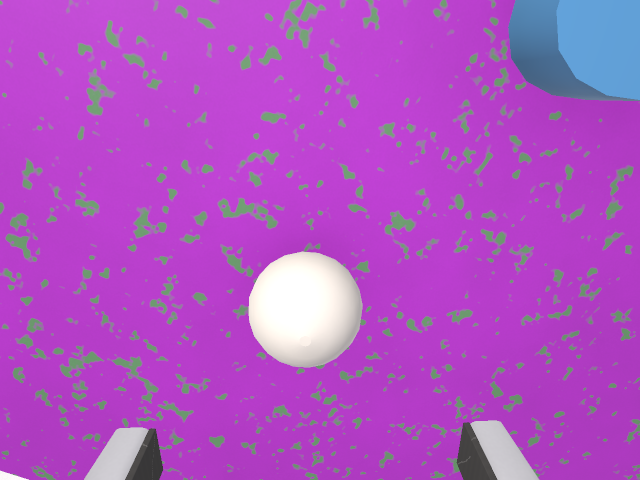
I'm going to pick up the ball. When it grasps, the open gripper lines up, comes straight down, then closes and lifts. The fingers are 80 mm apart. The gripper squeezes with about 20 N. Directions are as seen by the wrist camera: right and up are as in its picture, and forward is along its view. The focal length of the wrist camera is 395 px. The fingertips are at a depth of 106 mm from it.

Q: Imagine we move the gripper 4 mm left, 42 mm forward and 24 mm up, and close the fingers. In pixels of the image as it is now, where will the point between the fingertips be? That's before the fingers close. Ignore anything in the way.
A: (302, 323)

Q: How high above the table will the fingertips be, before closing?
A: 19 mm

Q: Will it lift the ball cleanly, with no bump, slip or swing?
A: Yes.
